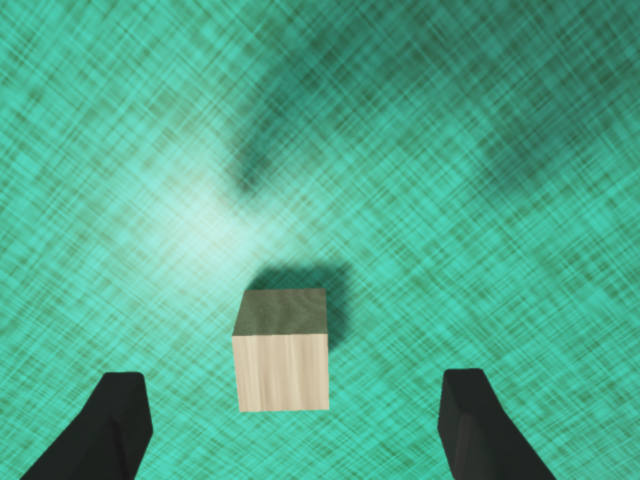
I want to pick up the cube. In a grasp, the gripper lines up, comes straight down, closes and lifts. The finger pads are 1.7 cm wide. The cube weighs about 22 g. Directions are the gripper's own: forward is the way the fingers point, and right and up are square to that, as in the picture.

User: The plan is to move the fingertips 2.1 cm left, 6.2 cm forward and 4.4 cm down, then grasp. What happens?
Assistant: It's held firmly, and lifts cleanly.

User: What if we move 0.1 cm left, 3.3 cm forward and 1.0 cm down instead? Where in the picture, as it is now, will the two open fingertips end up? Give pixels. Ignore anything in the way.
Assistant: [184, 355] and [409, 353]

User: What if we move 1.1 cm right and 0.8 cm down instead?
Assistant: [199, 426] and [482, 423]

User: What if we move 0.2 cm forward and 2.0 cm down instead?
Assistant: [162, 455] and [430, 452]

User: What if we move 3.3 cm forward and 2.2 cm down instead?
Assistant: [190, 385] and [408, 383]
